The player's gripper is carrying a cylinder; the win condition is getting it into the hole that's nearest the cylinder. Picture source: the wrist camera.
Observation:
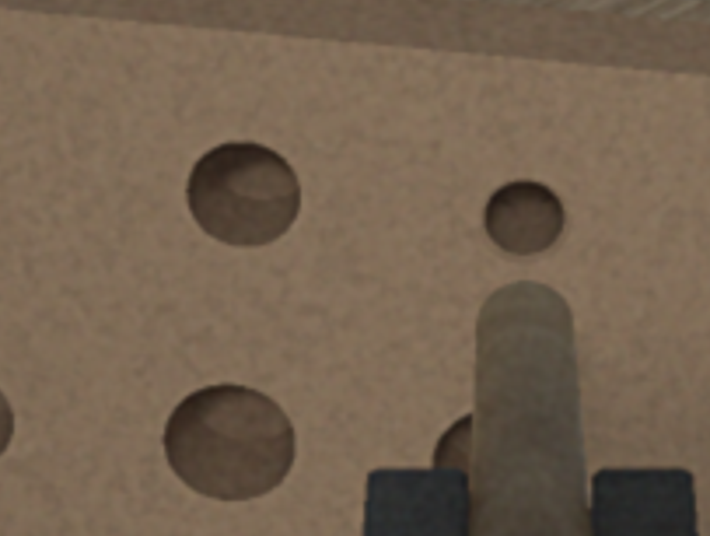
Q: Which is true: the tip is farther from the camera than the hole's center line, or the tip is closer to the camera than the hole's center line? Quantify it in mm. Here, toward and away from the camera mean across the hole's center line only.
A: closer, 5 mm

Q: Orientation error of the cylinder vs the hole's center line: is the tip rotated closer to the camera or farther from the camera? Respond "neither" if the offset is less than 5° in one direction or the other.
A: neither
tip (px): [525, 325]
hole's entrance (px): [524, 220]
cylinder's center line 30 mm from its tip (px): [529, 488]
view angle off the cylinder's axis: 25.9°
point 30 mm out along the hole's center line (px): [524, 335]
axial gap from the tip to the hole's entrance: 39 mm
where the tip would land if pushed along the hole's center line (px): [524, 178]
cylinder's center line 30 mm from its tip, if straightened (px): [526, 493]
